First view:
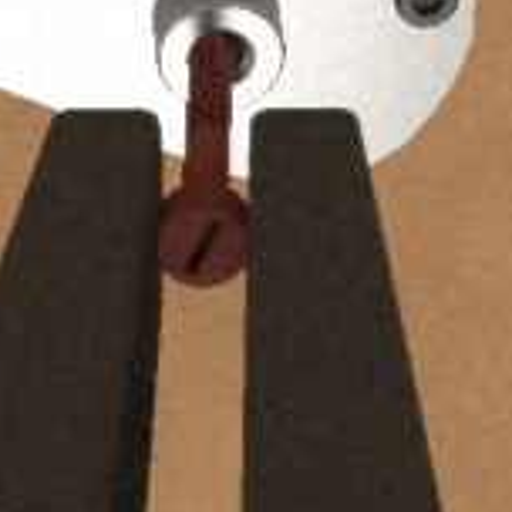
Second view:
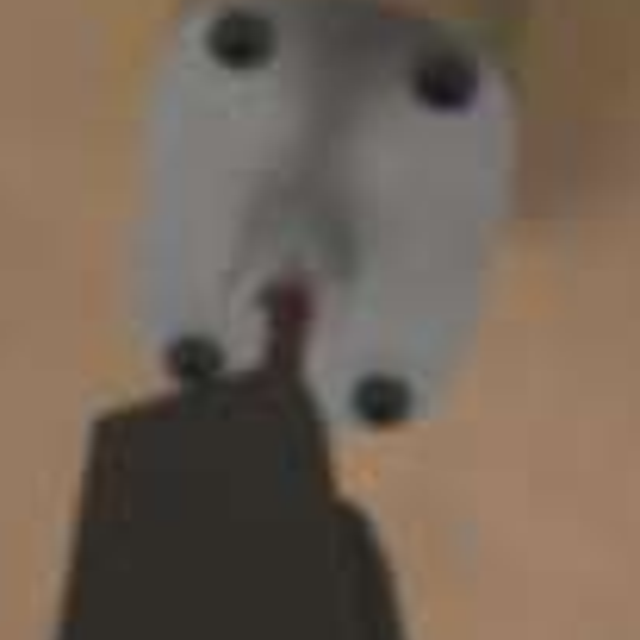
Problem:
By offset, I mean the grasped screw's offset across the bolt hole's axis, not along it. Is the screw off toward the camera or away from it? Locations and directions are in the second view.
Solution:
toward
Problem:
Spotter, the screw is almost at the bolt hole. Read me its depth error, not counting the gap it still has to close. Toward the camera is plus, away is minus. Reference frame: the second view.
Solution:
+0.9 mm
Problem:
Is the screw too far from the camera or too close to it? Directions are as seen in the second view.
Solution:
Too close to the camera, by 0.9 mm.
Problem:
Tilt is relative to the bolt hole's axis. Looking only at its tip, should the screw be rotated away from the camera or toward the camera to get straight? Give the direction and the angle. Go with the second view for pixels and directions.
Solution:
Toward the camera, 8°
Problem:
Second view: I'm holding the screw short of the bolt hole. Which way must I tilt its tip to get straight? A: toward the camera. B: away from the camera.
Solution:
A
